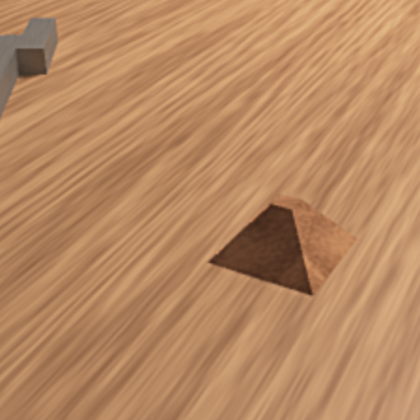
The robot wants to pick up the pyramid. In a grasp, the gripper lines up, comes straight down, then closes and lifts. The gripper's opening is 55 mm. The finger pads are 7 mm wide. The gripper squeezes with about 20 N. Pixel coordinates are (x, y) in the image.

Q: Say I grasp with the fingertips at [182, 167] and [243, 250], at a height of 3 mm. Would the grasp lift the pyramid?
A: No.
